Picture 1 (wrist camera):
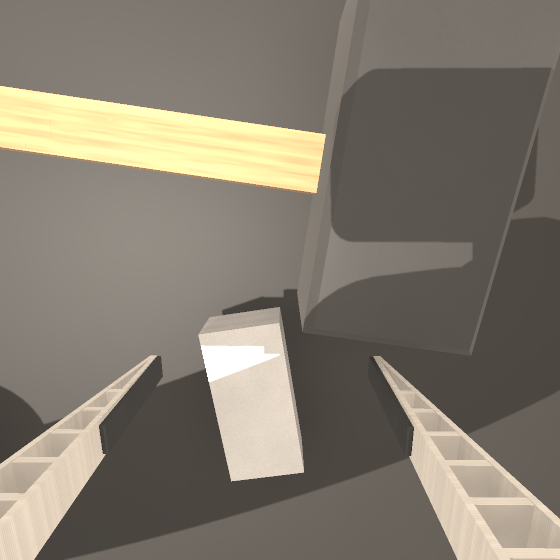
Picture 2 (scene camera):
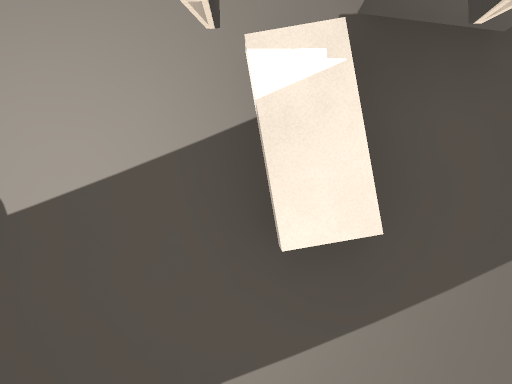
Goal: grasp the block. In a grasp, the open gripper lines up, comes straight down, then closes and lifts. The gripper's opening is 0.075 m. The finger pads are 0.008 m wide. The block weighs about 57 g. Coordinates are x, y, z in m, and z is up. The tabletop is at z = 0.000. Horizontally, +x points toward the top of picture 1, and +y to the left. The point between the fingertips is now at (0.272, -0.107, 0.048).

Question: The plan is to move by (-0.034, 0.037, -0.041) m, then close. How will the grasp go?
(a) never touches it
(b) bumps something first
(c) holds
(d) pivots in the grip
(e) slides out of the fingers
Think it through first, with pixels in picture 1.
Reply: Open fingertips: (123, 387) and (270, 388)
Their height above the table: 0.007 m
Way in: a finger hits the block at (270, 413).
Answer: b
